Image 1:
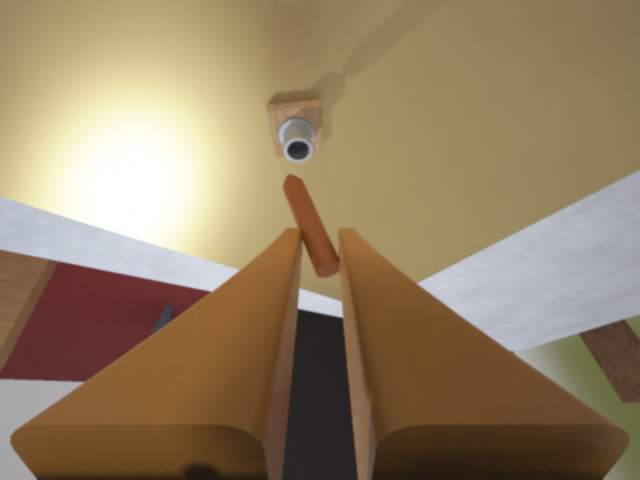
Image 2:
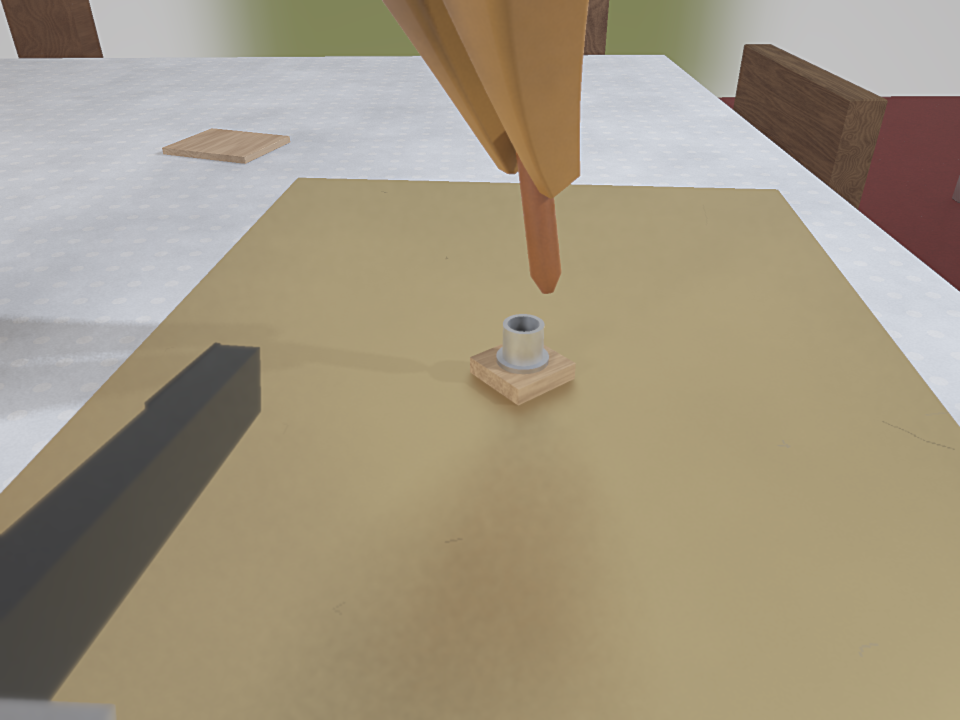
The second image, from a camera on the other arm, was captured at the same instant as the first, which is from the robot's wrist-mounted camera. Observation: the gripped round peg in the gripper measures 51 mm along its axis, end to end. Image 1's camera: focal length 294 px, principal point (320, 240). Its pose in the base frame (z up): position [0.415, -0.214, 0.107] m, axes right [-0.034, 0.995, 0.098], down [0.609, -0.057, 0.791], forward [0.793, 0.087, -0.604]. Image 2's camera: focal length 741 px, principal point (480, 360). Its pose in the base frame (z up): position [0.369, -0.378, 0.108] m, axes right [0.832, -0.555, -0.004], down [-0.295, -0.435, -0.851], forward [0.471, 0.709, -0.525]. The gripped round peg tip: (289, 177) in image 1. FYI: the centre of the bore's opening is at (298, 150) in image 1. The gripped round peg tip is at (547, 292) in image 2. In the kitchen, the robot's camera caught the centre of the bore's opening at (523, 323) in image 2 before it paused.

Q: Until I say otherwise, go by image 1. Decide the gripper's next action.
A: Swing the gripped round peg's rear end 13.6 degrees left, pivoting on its tip. Shift the gripped round peg 4.8 mm right and 5.6 mm toward the camera. Then guide it straight in.
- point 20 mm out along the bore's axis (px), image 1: (300, 179)
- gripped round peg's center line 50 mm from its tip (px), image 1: (327, 266)
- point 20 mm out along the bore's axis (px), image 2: (525, 267)
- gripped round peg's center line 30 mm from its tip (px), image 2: (537, 196)
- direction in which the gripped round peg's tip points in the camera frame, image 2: [0.14, 0.93, 0.35]
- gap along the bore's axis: 11.8 mm
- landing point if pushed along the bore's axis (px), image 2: (546, 324)
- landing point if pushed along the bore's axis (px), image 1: (288, 161)
